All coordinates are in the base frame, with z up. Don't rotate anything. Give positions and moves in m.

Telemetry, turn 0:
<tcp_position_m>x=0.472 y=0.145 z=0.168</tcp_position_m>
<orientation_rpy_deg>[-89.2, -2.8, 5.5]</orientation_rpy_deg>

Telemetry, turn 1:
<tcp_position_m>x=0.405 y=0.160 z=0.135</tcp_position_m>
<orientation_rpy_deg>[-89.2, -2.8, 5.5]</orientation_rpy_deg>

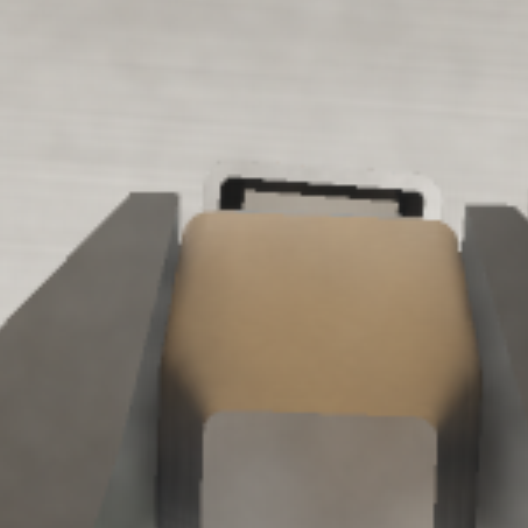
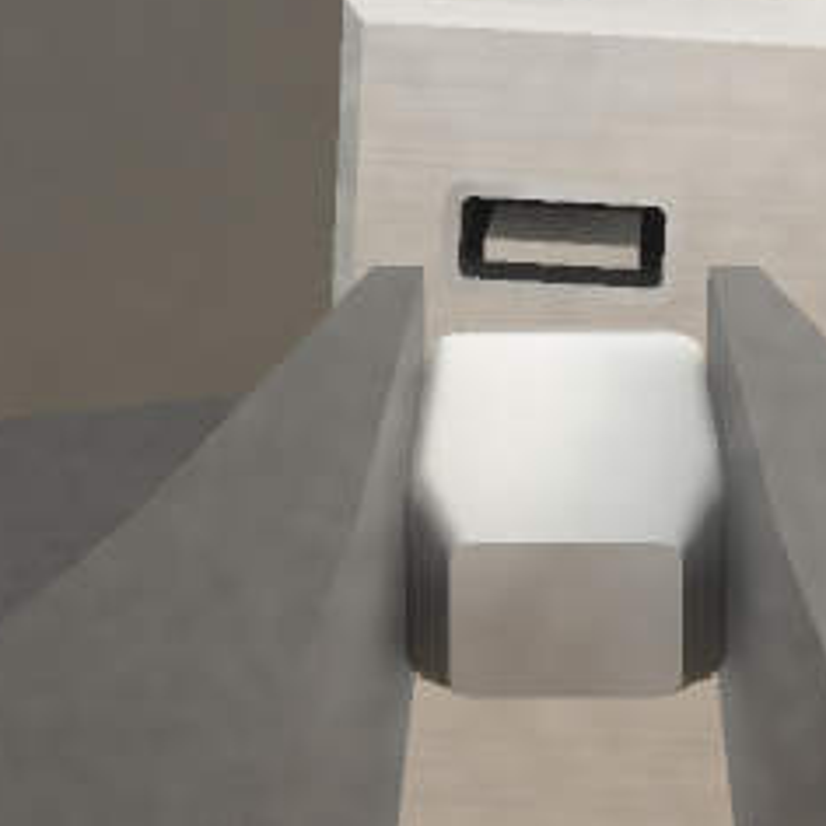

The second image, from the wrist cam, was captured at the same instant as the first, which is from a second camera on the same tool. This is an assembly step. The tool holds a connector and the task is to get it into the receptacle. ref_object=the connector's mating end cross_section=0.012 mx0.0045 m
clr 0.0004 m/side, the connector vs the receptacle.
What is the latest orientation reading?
[-89.2, -2.8, 5.5]

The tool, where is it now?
x=0.405 y=0.160 z=0.135

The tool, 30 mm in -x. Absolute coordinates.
x=0.375 y=0.160 z=0.135
